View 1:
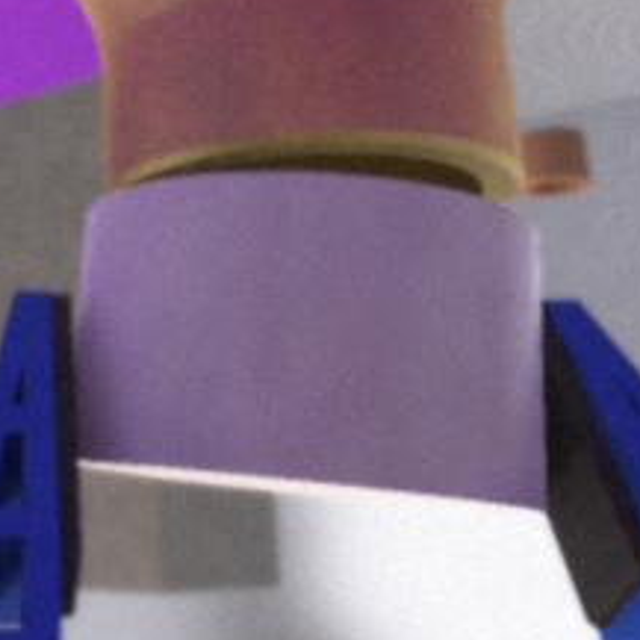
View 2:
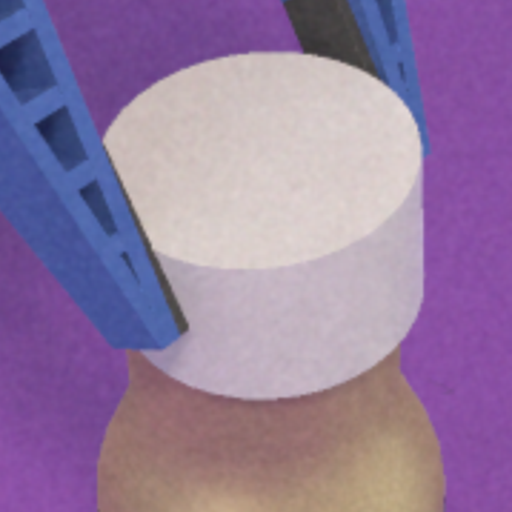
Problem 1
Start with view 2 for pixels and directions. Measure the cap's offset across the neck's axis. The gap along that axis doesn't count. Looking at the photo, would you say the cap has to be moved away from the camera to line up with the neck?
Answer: Yes
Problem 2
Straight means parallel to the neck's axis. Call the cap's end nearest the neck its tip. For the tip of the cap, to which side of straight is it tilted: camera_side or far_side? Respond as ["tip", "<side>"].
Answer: ["tip", "far_side"]
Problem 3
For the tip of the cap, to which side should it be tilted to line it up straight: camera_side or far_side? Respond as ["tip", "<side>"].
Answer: ["tip", "camera_side"]
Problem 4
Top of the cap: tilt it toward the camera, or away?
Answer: Away
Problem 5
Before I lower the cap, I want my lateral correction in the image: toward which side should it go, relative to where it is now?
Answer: The left.
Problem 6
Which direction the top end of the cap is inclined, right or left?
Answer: It is inclined to the left.
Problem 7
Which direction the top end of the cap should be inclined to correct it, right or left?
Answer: It should be inclined to the right.
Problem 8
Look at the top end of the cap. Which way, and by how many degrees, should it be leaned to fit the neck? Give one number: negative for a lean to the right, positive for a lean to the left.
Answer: -2°
